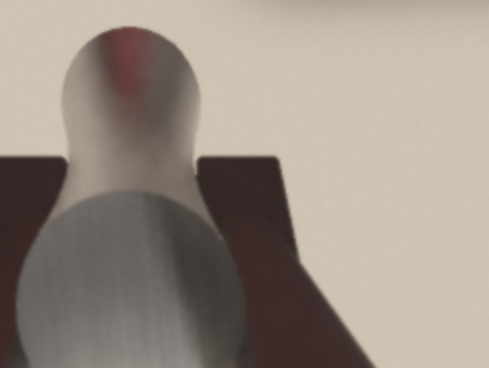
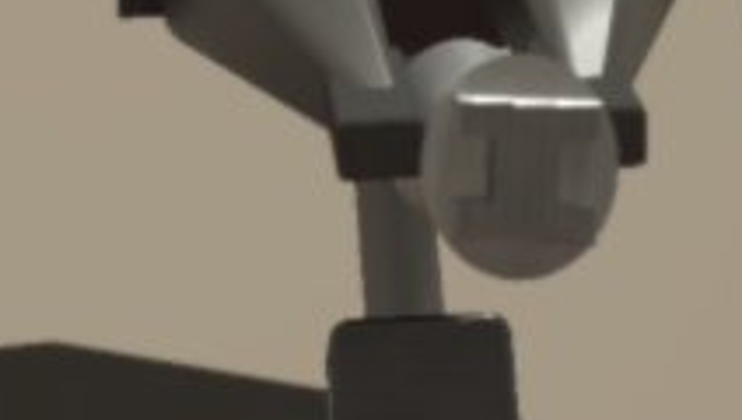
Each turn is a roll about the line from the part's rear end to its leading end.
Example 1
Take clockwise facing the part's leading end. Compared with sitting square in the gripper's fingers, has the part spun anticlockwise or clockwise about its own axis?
Clockwise
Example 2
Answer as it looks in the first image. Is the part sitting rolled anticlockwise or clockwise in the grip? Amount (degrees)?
Anticlockwise, 5°
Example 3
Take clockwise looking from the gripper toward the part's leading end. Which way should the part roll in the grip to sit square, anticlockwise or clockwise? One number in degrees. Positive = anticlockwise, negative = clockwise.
-5
